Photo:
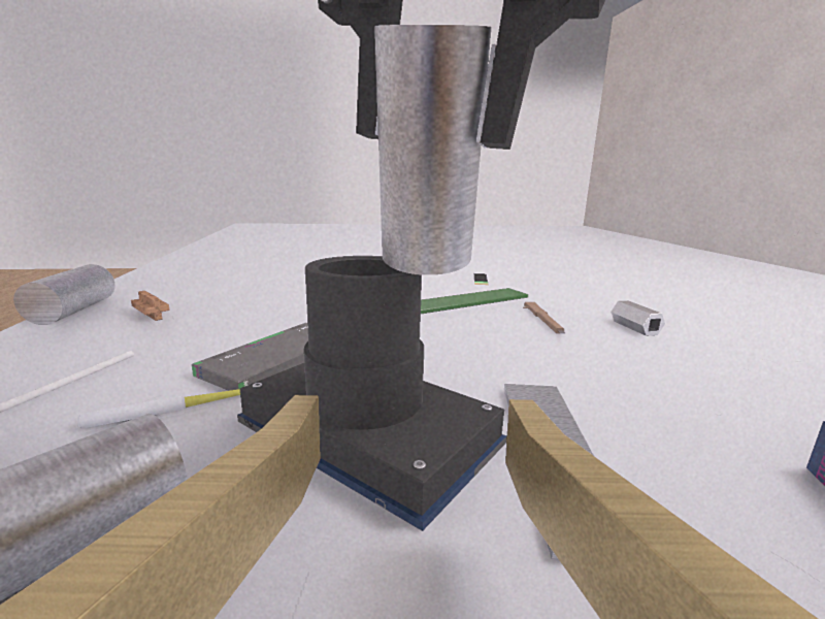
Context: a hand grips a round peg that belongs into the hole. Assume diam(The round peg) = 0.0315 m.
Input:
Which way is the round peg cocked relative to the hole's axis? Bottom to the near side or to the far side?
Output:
far side

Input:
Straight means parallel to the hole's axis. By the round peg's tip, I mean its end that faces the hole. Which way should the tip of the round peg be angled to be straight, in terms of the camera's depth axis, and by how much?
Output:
Toward the camera, 14°

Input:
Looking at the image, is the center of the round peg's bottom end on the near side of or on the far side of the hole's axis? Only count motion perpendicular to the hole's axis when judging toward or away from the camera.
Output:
near side

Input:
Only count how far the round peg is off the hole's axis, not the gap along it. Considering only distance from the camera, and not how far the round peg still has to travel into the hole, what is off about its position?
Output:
It is too close to the camera

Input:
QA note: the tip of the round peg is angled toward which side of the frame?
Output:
Right

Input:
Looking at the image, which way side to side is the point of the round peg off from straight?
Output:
Right
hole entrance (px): x=364, y=265
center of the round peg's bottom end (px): x=426, y=254
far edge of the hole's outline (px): x=367, y=257
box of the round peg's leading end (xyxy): [382, 238, 471, 275]
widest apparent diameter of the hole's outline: 92 px
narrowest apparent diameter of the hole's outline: 18 px
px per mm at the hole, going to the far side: 0.5
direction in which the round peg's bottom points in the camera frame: [-0.01, 0.85, 0.53]
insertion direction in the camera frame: [-0.02, 0.95, 0.31]
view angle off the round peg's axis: 66°
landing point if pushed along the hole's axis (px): x=425, y=274
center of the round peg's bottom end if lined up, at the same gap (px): x=364, y=247
